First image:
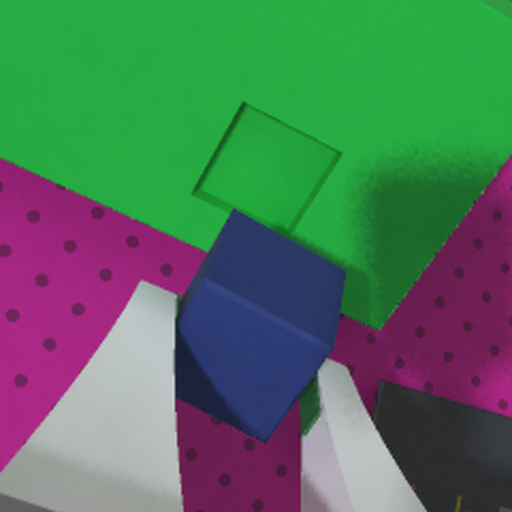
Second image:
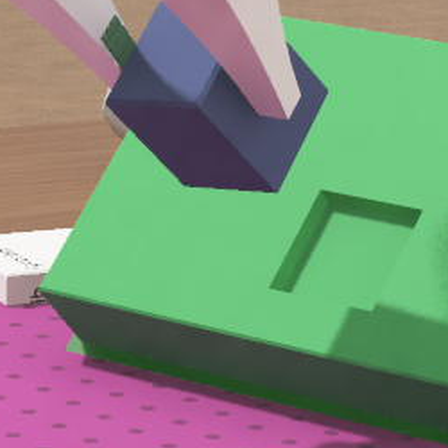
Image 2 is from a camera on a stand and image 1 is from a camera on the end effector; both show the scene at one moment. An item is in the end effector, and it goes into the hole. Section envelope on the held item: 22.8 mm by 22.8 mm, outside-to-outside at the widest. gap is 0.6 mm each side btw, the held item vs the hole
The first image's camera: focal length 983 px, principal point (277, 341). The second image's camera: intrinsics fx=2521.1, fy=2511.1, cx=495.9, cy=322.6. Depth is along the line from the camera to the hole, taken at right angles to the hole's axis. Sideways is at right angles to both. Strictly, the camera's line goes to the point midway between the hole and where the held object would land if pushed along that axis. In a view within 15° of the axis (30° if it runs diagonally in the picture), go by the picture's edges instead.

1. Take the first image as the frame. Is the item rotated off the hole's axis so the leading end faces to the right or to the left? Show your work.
Leading end at (261, 286)
20 mm back along its center line: (243, 344)
If it were straight, that would be at (262, 351)
The difference has a component of 19.3 px to the left
At about 6.06 px/mm, that's 19.3 / 6.06 = 3.2 mm
Its back end leans asin(3.2 / 20) = 9° that way, so its leading end points to the right
Answer: Right

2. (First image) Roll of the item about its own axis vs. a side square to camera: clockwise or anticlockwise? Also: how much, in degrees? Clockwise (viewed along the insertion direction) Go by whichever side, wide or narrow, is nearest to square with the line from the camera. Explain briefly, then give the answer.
Across its leading end, its midline runs from (209, 257) to (311, 313)
Square to the camera, that would run from (204, 268) to (316, 303)
So it's rolled about 13° clockwise
Answer: Clockwise, 13°

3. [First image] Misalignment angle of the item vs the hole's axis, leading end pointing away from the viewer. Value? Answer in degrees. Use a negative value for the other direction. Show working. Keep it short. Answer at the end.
If it were straight, the item would be seen about 33° from end-on
It's seen about 30° from end-on
Its back end leans 33 - 30 = 3° toward the viewer, so its leading end points away from the viewer
Answer: 3

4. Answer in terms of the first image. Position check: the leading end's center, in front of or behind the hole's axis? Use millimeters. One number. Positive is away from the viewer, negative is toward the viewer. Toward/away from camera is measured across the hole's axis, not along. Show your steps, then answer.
The first image: leading end at (261, 286), hole at (266, 174)
The second image: leading end at (258, 141), hole at (345, 249)
Let g be the gap along the axis, d the offset away from the first image's camera, and s the offset to the right in the first image
s ≈ -1.7 mm
In the first image it looks 20.0 mm out along the axis: 0.44 g + 0.9 d + 0.01 s = 20.0
In the second image it looks 25.2 mm out along the axis: 0.65 g - 0.7 d - 0.29 s = 25.2
Solving: g = 40.6 mm, d = 2.4 mm
Answer: 2.4

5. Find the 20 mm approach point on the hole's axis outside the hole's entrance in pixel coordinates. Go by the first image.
(267, 219)

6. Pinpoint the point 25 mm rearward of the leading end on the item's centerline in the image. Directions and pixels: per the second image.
(183, 58)

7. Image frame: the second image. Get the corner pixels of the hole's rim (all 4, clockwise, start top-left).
(320, 189), (423, 209), (371, 311), (268, 288)

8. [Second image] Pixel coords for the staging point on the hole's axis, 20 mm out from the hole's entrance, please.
(307, 191)

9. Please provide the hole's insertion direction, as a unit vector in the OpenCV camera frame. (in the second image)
[0.31, 0.53, 0.79]

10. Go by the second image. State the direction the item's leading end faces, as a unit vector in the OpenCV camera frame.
[0.46, 0.54, 0.71]

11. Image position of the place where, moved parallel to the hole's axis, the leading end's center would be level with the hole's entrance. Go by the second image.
(338, 261)

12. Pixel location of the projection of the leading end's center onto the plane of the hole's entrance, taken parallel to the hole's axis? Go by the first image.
(258, 184)
